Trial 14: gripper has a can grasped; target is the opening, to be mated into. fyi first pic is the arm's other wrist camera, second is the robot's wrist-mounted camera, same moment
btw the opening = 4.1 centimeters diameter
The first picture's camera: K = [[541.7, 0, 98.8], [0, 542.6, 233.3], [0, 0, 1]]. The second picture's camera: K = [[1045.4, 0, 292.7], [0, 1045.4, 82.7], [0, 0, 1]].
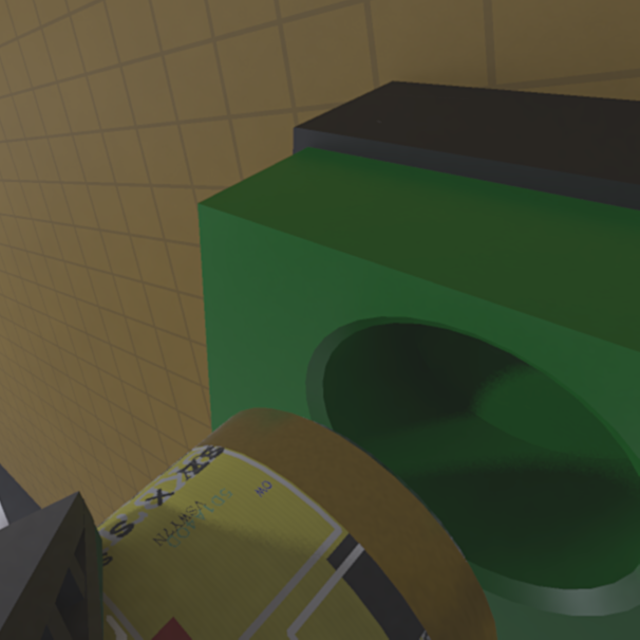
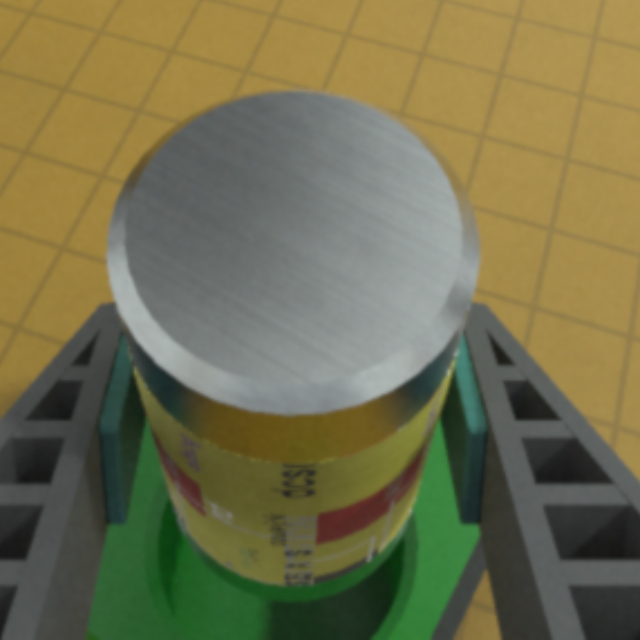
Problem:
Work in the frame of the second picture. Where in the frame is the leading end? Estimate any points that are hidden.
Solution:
(293, 472)

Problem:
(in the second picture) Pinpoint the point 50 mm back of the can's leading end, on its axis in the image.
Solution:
(293, 325)

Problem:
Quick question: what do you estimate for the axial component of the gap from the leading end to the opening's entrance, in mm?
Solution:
19 mm

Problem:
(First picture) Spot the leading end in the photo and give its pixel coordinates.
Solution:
(339, 527)

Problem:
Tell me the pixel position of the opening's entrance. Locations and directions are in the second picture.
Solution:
(281, 537)

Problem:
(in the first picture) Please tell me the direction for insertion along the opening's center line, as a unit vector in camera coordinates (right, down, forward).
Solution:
[0.78, -0.38, 0.49]

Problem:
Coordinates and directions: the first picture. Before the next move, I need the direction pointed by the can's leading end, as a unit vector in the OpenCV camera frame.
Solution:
[0.78, -0.38, 0.49]

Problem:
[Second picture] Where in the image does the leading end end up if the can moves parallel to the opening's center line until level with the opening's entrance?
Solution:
(293, 511)

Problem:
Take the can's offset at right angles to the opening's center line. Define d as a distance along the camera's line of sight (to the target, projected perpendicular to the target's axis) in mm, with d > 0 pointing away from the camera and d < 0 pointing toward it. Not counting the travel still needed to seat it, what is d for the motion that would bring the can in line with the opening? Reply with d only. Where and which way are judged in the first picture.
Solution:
-2

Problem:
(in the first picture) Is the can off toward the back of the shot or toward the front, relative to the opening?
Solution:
Toward the back

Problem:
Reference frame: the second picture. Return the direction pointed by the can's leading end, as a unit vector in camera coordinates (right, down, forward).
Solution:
[0.00, 0.63, 0.78]

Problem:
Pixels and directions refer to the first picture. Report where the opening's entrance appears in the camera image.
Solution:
(446, 459)

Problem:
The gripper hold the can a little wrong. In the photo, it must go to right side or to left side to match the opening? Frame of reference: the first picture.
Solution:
Right side

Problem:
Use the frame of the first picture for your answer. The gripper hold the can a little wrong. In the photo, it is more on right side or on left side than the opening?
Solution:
Left side

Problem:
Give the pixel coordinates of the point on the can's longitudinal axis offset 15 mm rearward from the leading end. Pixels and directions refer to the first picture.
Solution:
(266, 610)

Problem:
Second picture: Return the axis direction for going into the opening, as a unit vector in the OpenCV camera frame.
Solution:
[0.00, 0.63, 0.78]

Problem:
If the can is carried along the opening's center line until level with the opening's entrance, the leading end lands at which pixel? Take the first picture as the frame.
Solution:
(412, 443)

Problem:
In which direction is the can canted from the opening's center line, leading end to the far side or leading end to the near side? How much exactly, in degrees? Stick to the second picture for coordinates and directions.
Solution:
Near side, 0.1 degrees
